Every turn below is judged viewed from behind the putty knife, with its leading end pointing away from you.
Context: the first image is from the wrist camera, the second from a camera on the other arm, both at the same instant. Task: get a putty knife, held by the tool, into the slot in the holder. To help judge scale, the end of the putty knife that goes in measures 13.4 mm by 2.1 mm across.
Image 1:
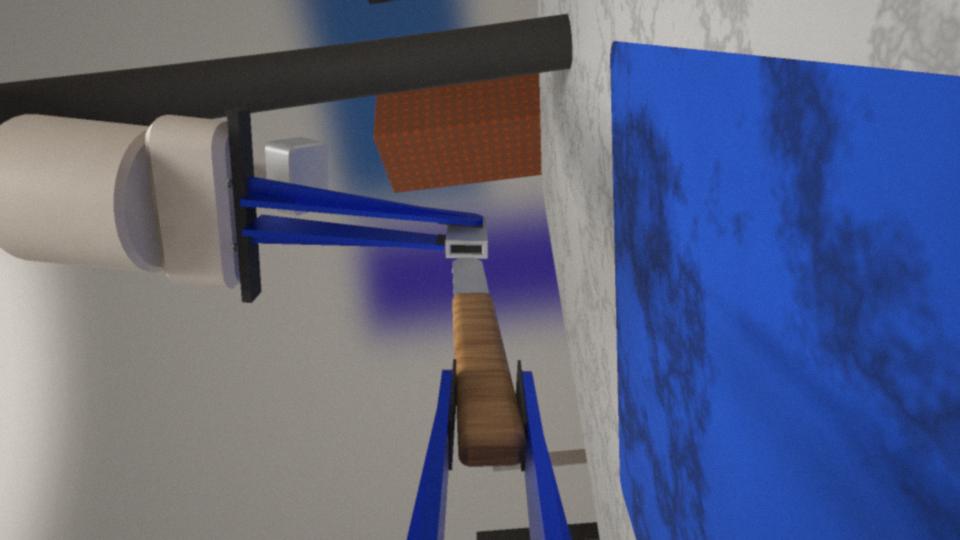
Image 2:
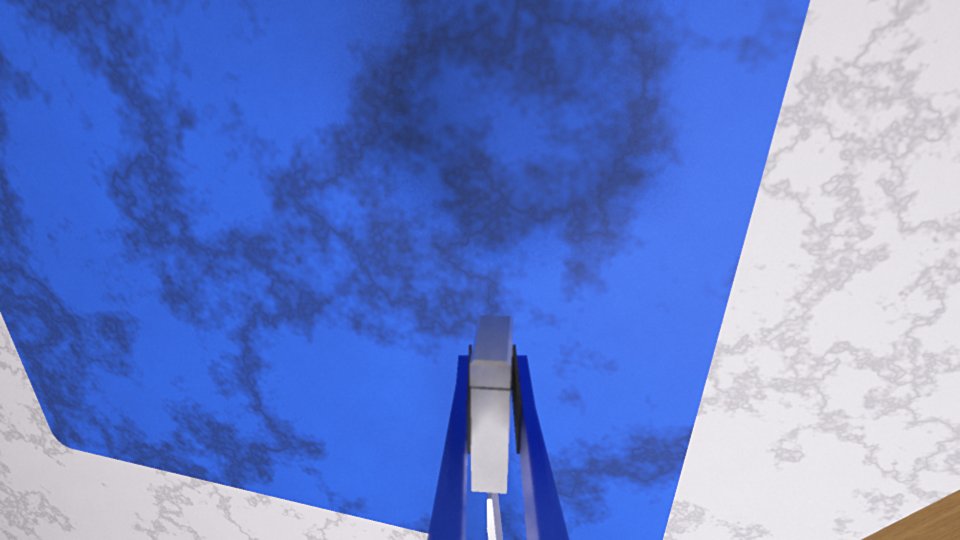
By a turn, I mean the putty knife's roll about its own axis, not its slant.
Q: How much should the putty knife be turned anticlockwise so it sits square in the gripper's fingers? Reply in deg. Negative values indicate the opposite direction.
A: 0
